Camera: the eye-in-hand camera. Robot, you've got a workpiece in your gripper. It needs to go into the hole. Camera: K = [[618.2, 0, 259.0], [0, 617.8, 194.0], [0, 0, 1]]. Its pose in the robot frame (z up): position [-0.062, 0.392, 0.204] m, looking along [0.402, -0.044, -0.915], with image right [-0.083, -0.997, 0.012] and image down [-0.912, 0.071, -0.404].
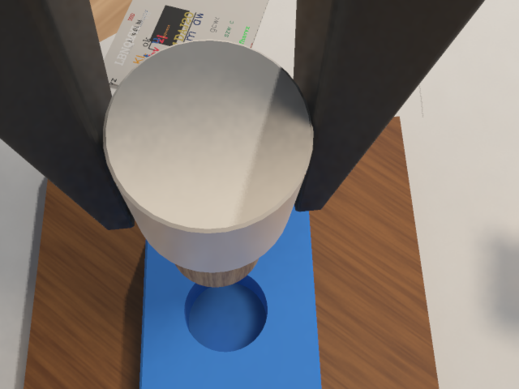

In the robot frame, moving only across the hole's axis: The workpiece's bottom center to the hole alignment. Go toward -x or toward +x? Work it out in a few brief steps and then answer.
Move to the right ≈ -0.2 mm, along [0.10, -1.00, 0.00]
Move further from the camera ≈ -10.5 mm, along [1.00, 0.10, 0.00]
x: -0.2 × 0.1 + -10.5 × 1.0 = -10.5 mm
Answer: -x
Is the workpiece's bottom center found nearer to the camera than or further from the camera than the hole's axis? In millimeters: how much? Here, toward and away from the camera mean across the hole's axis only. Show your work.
Bottom at (215, 240), hole at (225, 309)
Gap along the axis ≈ 29.8 mm
Pushed straight in, it lands at (221, 274)
Its miss has a component of 35.2 px further from the camera
Scale that way ≈ 3.35 px/mm
Offset = 35.2 / 3.35 = 10.5 mm
Answer: Further, 10.5 mm
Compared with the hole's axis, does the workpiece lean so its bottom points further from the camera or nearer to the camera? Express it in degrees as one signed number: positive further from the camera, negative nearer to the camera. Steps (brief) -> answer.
Bottom at (215, 240)
50 mm back along its center line: (211, 174)
If it were straight, that would be at (200, 145)
The difference has a component of 29.4 px nearer to the camera
At about 5.09 px/mm, that's 29.4 / 5.09 = 5.8 mm
Its top leans asin(5.8 / 50) = 7° that way, so its bottom points further from the camera
Answer: 7
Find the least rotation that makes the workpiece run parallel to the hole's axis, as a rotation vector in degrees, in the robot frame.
[-2, 6, 0]
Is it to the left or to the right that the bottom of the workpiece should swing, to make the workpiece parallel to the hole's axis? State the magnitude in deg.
Right, 1°
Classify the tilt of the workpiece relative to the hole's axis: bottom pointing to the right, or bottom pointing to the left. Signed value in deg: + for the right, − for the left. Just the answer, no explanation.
-1
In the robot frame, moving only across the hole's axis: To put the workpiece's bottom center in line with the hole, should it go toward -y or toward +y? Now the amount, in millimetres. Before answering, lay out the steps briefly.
Move to the right ≈ -0.2 mm, along [0.10, -1.00, 0.00]
Move further from the camera ≈ -10.5 mm, along [1.00, 0.10, 0.00]
y: -0.2 × -1.0 + -10.5 × 0.1 = -0.8 mm
Answer: -y, 0.8 mm
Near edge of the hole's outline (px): (232, 351)
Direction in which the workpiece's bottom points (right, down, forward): [-0.05, 0.30, 0.95]
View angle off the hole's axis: 13°
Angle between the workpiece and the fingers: 17°
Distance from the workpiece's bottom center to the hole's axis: 10.5 mm
